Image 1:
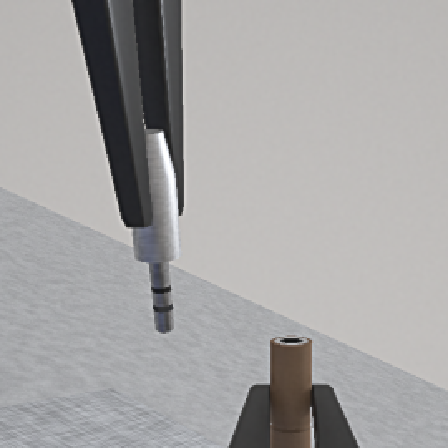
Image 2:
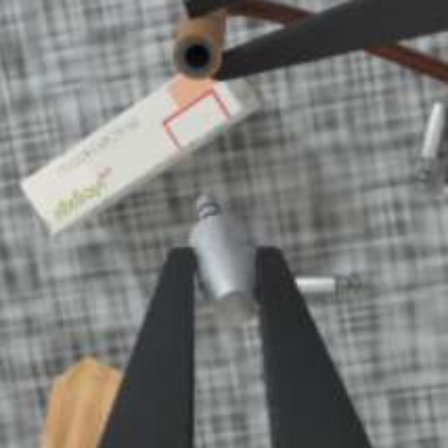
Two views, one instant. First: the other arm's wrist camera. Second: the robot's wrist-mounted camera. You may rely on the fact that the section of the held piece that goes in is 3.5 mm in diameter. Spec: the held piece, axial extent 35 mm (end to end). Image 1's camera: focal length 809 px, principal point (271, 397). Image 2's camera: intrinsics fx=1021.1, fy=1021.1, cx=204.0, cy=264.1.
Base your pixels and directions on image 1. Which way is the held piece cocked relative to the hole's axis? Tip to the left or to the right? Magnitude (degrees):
Right, 2 degrees

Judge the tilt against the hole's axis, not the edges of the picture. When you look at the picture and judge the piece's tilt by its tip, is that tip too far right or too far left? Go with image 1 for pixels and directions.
The tip is too far right.

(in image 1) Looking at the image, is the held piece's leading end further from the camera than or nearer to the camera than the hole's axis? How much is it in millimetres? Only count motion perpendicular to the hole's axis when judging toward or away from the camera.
Further, 8 mm

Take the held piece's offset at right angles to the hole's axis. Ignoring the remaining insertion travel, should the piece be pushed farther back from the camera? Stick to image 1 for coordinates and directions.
No.

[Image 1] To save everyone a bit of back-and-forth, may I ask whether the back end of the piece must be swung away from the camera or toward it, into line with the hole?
Away

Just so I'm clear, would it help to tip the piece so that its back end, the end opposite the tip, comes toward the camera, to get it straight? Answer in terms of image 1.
No
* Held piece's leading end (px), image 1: (165, 330)
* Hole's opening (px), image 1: (291, 341)
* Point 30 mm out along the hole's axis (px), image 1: (292, 161)
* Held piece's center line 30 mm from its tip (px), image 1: (149, 161)
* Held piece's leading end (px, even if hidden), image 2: (206, 202)
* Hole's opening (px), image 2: (197, 56)
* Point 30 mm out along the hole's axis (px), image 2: (182, 128)
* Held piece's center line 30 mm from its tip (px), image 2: (231, 291)
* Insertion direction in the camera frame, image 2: [0.05, -0.47, 0.88]
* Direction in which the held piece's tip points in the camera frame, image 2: [-0.11, -0.45, 0.89]
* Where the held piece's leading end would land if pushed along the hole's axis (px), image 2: (206, 201)
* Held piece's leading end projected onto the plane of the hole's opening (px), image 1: (165, 332)
